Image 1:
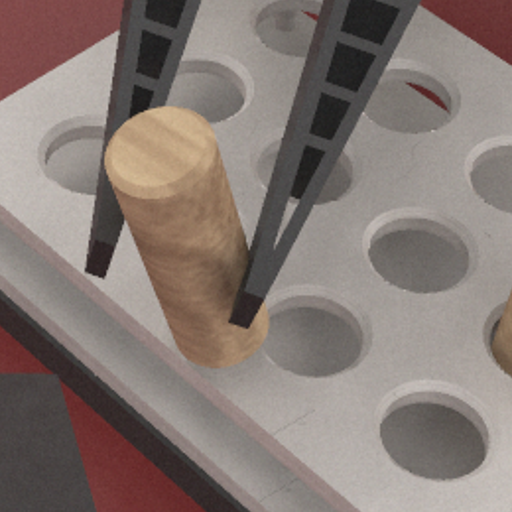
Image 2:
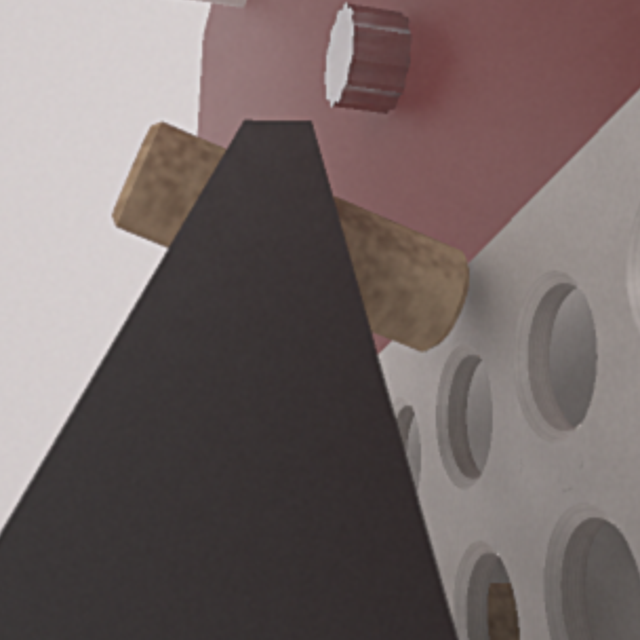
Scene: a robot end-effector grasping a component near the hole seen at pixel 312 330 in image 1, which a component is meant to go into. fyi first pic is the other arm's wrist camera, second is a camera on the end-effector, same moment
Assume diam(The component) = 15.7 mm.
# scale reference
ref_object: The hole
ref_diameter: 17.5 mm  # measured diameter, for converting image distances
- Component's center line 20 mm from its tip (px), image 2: (321, 250)
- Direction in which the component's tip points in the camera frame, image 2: [0.90, 0.39, 0.16]
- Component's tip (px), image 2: (446, 303)
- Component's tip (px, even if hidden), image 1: (222, 329)
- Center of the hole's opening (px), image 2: (462, 415)
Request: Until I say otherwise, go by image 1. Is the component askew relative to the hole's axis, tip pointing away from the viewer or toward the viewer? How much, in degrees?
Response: 10.0° away
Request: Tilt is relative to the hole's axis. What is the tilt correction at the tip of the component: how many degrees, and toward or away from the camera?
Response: 10.0° toward the camera
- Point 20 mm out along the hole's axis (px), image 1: (328, 249)
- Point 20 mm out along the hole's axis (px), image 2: (330, 408)
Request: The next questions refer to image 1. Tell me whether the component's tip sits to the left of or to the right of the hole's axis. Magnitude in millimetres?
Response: 14.5 mm left
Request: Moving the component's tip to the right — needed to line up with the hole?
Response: Yes
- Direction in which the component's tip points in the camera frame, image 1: [0.26, 0.45, 0.85]
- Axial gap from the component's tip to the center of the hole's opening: 4.2 mm
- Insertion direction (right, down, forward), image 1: [-0.01, 0.57, 0.82]
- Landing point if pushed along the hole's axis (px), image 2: (473, 305)
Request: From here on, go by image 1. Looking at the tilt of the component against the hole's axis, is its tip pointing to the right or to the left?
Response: Right
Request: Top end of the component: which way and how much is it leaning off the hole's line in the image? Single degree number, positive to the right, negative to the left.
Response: -13.9°
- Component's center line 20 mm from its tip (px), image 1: (198, 262)
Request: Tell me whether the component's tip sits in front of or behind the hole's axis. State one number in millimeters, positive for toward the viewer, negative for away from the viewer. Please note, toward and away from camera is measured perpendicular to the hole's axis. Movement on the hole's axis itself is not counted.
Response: +6.5
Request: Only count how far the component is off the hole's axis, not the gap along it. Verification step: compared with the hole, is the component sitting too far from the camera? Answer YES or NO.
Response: NO
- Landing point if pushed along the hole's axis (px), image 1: (220, 345)
